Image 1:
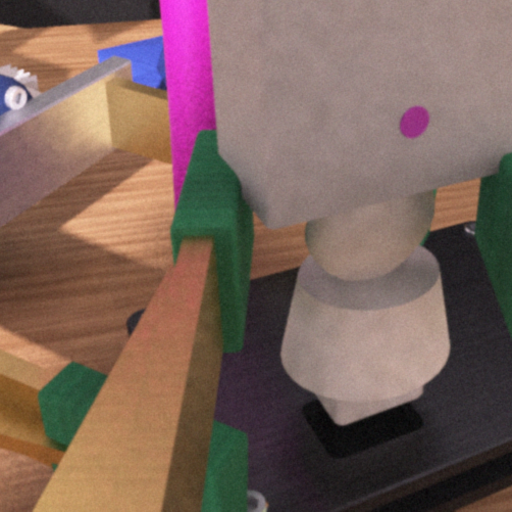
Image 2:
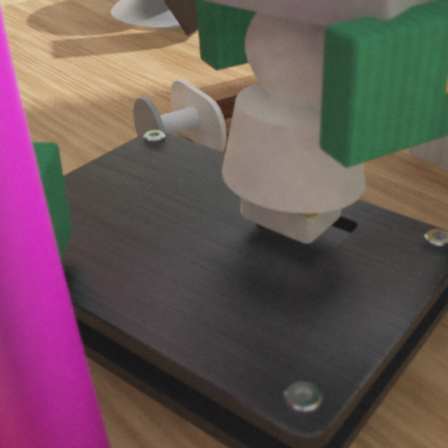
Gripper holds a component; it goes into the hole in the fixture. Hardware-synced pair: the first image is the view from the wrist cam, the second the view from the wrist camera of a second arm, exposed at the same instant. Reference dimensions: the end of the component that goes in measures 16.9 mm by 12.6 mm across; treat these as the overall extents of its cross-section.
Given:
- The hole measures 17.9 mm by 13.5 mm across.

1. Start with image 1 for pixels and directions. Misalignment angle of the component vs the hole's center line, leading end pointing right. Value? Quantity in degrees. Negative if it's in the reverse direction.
0

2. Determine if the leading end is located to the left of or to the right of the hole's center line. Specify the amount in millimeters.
Right, 0.1 mm

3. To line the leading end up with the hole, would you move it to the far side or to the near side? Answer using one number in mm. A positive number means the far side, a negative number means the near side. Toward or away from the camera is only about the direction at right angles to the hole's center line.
-3.7

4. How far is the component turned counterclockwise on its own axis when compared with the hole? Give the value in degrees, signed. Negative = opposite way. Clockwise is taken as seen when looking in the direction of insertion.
0

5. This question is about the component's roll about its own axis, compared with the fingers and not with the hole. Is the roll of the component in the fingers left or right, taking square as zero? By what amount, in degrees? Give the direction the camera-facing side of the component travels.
Right, 25°

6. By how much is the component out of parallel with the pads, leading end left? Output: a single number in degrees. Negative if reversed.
0
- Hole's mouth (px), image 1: (362, 416)
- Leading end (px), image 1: (364, 388)
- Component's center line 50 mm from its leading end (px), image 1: (376, 118)
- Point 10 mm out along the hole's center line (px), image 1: (364, 371)
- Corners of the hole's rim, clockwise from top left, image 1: (297, 406), (387, 375), (428, 425), (333, 462)
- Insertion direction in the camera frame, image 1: [-0.01, 0.84, 0.54]
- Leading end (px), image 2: (290, 216)
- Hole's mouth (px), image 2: (306, 224)
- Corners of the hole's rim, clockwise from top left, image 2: (252, 224), (288, 196), (361, 223), (327, 255)
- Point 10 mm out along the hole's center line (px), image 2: (308, 182)
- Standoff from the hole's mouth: 2.8 mm
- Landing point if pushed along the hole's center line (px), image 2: (290, 228)
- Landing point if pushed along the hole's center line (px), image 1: (363, 400)

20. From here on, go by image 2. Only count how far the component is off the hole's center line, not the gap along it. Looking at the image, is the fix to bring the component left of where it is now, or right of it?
The fix is to bring it right.
